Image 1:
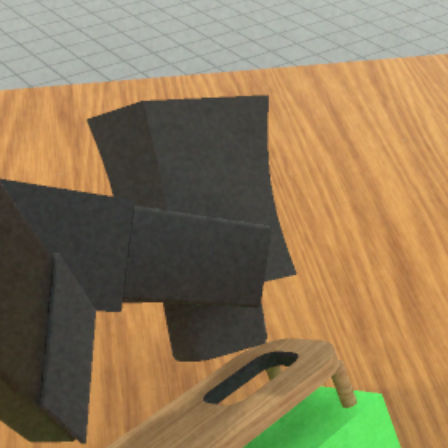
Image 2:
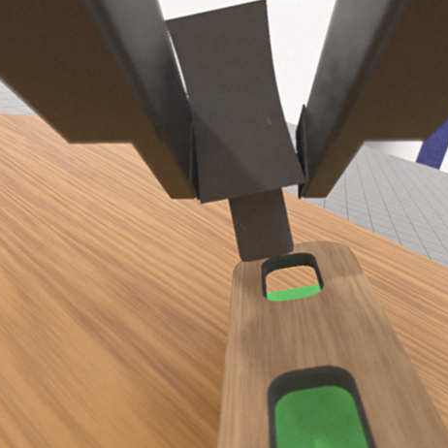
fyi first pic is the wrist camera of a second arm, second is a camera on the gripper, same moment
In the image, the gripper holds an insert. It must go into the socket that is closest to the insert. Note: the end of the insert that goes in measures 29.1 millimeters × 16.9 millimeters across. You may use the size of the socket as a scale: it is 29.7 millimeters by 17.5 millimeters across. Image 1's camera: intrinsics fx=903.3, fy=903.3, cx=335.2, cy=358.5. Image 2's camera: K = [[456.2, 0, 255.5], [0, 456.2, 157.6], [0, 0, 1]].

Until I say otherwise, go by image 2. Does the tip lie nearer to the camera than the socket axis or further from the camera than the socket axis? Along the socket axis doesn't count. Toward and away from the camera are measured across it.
nearer
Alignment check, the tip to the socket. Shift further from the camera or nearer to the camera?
further
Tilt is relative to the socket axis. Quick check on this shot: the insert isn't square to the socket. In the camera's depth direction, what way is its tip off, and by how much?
Toward the camera, 17°
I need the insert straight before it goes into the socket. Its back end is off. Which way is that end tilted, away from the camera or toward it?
Away from the camera.
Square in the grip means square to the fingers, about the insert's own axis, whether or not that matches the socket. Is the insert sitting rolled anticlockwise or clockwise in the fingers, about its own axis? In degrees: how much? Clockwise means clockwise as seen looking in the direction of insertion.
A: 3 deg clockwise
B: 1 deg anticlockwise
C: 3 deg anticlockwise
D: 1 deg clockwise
A
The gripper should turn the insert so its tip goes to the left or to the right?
So the tip goes to the left.
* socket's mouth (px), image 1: [251, 377]
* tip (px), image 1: [221, 351]
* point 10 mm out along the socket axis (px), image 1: [239, 348]
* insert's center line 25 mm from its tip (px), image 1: [207, 270]
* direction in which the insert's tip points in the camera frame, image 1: [0.15, 0.97, 0.18]
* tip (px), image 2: [268, 252]
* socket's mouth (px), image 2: [290, 274]
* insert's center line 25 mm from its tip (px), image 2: [252, 176]
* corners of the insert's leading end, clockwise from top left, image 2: [246, 251], [290, 242], [294, 252], [240, 263]
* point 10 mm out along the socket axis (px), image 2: [285, 246]
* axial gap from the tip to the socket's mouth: 10 mm
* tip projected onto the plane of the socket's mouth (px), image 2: [273, 280]
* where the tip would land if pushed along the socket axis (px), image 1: [233, 379]
